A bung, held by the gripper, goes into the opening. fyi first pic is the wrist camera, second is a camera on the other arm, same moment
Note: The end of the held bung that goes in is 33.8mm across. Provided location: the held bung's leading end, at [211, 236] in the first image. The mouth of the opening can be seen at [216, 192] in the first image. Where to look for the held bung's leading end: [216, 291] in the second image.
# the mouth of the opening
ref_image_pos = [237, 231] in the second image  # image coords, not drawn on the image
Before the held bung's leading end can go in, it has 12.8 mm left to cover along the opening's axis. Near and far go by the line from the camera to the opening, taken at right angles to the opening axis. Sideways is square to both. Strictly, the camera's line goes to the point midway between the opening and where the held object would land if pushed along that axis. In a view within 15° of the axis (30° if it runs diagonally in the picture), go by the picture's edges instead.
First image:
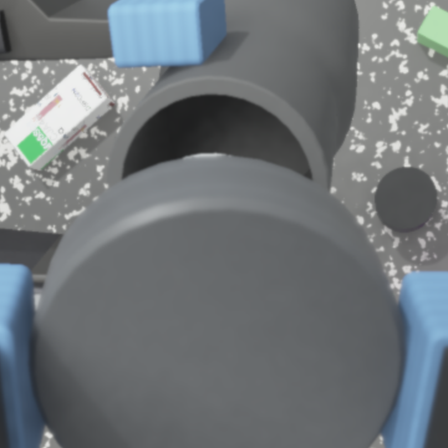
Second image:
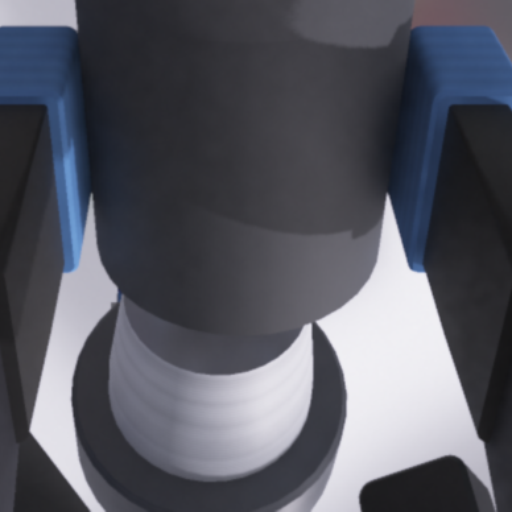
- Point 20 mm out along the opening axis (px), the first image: [197, 237]
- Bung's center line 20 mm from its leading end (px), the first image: [214, 294]
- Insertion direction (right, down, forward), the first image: [0.14, -0.52, 0.84]
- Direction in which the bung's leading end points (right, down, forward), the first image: [-0.03, -0.54, 0.84]
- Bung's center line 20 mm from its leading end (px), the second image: [211, 362]
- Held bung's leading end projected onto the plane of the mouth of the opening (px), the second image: [217, 227]
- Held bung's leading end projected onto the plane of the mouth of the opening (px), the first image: [222, 207]
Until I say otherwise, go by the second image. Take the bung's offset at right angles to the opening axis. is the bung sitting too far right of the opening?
no
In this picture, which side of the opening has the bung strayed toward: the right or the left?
It has strayed toward the left.
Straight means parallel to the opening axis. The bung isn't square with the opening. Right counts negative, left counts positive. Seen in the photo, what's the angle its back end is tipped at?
2°
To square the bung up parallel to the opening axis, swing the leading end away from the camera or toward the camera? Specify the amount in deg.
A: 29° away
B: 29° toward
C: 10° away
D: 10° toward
C
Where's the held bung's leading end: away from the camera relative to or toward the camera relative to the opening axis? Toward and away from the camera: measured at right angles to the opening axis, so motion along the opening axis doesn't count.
Away
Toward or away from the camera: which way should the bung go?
Toward the camera
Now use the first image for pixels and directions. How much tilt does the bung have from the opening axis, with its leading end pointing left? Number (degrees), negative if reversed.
10
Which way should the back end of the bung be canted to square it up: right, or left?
It should be canted left.
